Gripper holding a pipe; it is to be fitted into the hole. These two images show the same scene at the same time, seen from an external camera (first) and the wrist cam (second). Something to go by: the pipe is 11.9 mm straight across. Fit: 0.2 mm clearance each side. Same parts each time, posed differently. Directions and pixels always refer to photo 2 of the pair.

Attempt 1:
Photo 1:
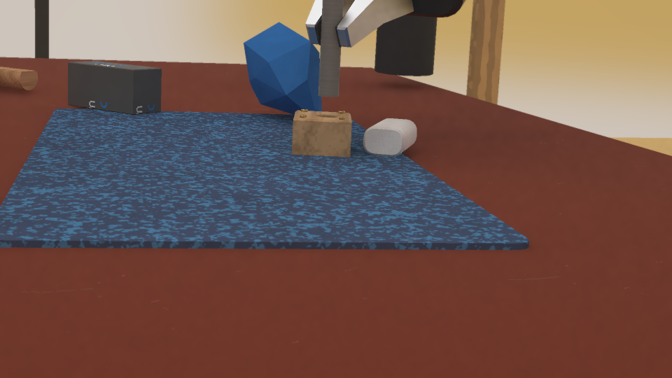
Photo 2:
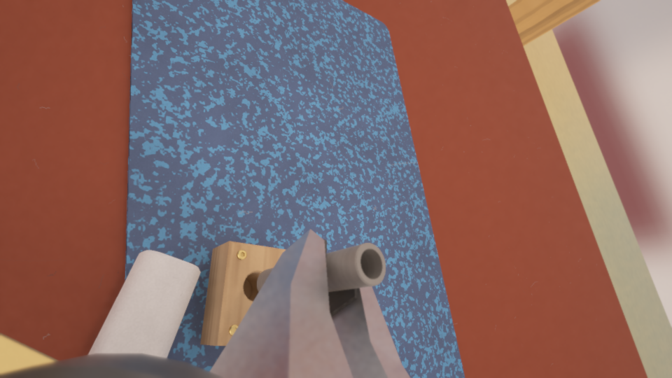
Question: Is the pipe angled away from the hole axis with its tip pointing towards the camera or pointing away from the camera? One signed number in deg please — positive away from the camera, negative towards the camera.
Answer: 0
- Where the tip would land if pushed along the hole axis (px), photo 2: (257, 286)
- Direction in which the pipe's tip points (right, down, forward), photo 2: [-0.62, 0.30, 0.73]

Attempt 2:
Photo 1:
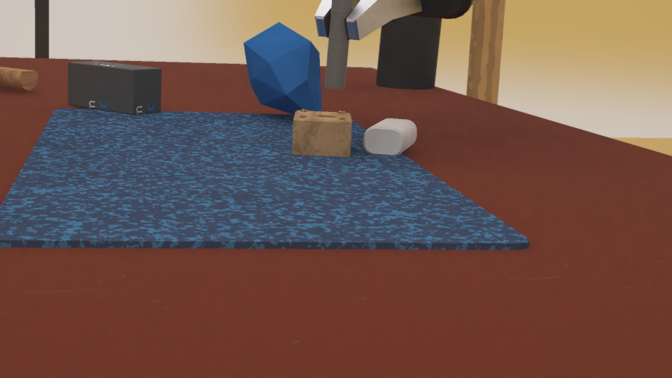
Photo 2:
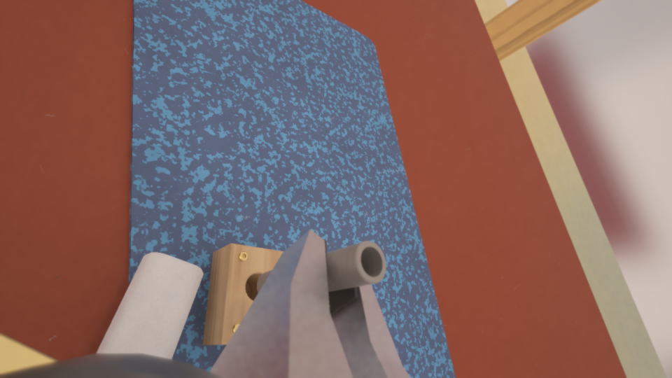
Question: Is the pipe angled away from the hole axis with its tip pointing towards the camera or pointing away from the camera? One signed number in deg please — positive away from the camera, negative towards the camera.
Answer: 2
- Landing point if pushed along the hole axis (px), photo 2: (251, 291)
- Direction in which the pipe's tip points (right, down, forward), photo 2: [-0.62, 0.32, 0.72]
